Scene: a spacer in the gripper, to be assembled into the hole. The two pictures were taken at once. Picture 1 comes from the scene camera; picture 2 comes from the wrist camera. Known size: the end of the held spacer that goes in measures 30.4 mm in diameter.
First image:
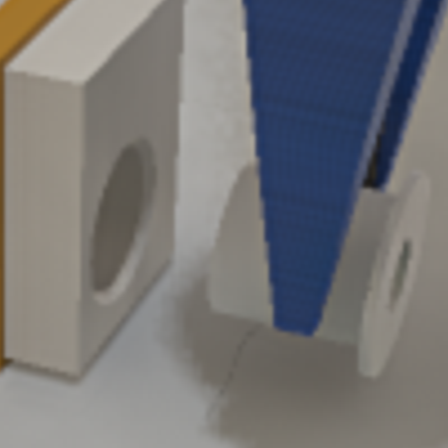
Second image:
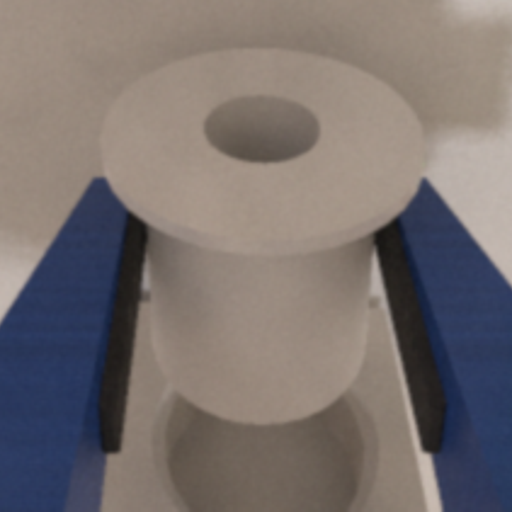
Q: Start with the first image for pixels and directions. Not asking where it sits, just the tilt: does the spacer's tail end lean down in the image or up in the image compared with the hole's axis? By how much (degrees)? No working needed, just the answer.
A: 0.8° down
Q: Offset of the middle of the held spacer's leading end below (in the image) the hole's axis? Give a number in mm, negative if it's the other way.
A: -1.6
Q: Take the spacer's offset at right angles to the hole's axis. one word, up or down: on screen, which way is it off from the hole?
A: up
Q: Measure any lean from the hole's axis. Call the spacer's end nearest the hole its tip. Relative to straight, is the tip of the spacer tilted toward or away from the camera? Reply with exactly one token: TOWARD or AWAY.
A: TOWARD
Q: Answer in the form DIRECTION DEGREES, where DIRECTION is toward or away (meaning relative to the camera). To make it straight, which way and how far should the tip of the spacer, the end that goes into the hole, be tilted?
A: away 2.9
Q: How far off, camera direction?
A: 1.6 mm too far from the camera.
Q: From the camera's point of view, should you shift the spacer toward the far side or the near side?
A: The near side
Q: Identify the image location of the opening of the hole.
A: [124, 220]
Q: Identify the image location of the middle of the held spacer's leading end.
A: [233, 237]
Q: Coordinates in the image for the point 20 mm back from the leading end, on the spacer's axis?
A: [331, 260]
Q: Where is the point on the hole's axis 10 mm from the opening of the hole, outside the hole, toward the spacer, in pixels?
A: [170, 231]
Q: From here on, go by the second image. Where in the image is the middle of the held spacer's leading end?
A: [258, 326]
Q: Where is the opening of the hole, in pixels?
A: [264, 431]
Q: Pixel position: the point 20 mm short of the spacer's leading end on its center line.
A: [260, 213]
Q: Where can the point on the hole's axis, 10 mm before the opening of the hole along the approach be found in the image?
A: [268, 386]
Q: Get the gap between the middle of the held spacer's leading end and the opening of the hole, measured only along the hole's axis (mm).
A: 22.7
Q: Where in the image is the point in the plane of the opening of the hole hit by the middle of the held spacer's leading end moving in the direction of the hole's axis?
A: [251, 434]
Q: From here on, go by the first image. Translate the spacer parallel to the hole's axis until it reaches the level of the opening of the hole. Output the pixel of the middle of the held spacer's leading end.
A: [128, 213]
